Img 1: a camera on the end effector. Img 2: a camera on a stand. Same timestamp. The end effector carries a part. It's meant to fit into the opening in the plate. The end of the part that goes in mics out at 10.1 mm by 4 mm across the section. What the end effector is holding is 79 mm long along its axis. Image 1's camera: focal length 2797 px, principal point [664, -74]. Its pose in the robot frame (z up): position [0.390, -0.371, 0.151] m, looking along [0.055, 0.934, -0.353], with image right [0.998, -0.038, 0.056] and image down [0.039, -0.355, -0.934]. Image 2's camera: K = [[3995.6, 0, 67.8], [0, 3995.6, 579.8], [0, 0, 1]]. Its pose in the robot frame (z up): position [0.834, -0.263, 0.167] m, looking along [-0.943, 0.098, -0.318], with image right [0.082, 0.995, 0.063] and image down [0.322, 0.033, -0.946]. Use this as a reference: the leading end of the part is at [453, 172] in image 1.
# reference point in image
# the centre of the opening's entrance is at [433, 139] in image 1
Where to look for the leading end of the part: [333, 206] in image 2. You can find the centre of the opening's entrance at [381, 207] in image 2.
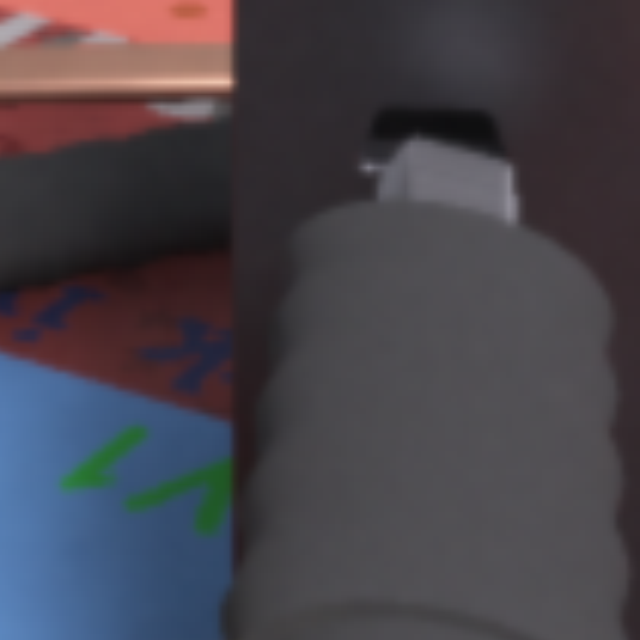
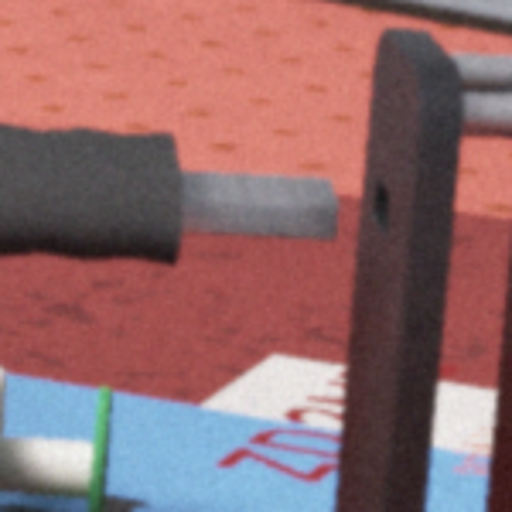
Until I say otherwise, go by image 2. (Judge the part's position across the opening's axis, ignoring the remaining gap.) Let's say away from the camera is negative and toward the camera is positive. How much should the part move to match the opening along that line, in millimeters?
-2 mm
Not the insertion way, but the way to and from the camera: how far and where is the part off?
2 mm too close to the camera
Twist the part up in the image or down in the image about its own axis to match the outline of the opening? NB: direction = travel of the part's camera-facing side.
up
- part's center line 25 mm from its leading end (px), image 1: [445, 340]
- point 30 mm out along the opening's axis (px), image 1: [415, 339]
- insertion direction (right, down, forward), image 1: [-0.04, -0.36, 0.93]
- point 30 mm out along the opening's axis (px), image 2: [125, 196]
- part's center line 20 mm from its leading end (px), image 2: [161, 197]
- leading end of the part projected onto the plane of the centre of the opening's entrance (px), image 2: [383, 208]
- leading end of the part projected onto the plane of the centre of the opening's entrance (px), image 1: [456, 137]
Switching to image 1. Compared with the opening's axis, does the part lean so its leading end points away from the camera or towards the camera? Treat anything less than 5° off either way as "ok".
ok
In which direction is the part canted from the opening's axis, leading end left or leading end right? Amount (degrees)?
1° left
